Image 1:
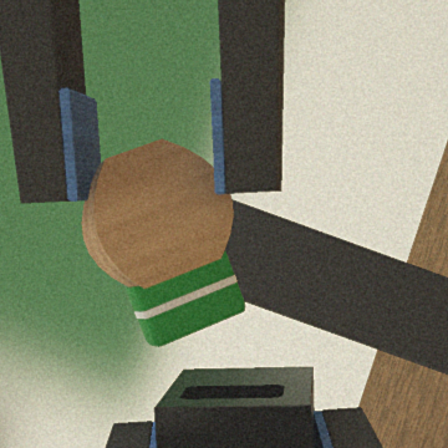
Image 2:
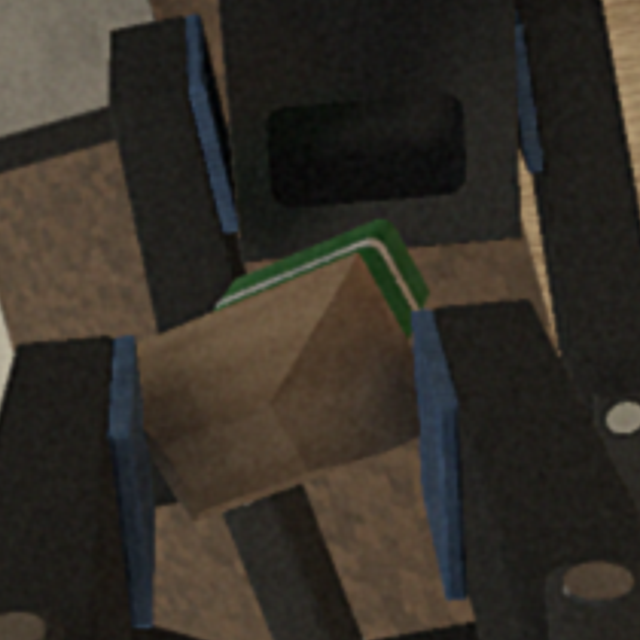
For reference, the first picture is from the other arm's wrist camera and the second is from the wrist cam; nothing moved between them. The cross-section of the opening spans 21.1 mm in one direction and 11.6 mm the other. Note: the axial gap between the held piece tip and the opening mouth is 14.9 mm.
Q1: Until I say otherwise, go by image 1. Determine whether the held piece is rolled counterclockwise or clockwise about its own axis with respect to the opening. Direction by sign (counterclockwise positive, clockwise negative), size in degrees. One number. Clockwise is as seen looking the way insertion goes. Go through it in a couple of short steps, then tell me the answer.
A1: Across its tip, its midline runs from [154, 346] to [239, 310]
Matched to the opening, that would run from [154, 343] to [241, 312]
So it's rolled about 25° counterclockwise
Answer: 25
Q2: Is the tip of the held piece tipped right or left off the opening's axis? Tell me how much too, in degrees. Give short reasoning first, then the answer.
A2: Tip at [197, 328]
30 mm back along its center line: [140, 179]
If it were straight, that would be at [189, 168]
The difference has a component of 49.2 px left
At about 5.36 px/mm, that's 49.2 / 5.36 = 9.2 mm
Its rear end leans asin(9.2 / 30) = 18° that way, so its tip points right
Answer: right, 18 deg
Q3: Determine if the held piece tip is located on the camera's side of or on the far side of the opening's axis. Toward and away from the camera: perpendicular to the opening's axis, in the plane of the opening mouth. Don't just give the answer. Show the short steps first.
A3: Image 1: tip at [197, 328], opening at [232, 391]
Image 2: tip at [331, 286], opening at [366, 151]
Let g be the gap along the axis, d the offset away from image 1's camera, and s the offset to the right in image 1
s ≈ -6.5 mm
In image 1 it looks 12.6 mm out along the axis: 0.97 g + 0.23 d = 12.6
In image 2 it looks 12.4 mm out along the axis: 0.35 g - 0.93 d + 0.03 s = 12.4
Solving: g = 14.9 mm, d = -7.9 mm
Answer: camera's side
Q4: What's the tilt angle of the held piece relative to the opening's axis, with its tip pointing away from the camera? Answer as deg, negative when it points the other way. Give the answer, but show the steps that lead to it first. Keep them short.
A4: If it were straight, the held piece would be seen about 81° from end-on
It's seen about 83° from end-on
Its rear end leans 83 - 81 = 2° away from the camera, so its tip points towards the camera
Answer: -2
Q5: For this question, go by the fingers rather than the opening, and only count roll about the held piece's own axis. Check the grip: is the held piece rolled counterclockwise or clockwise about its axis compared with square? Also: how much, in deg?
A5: counterclockwise, 25 deg
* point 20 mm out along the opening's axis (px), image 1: [228, 295]
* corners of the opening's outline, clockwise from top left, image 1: [187, 386], [285, 384], [282, 397], [178, 399]
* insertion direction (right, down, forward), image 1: [0.05, 0.97, 0.22]
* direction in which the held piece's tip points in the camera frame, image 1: [0.35, 0.92, 0.19]
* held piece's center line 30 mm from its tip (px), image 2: [251, 429]
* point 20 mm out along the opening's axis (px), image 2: [384, 221]
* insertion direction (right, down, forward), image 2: [-0.02, -0.38, 0.92]
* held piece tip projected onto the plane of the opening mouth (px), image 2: [321, 231]
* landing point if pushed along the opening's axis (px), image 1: [201, 402]
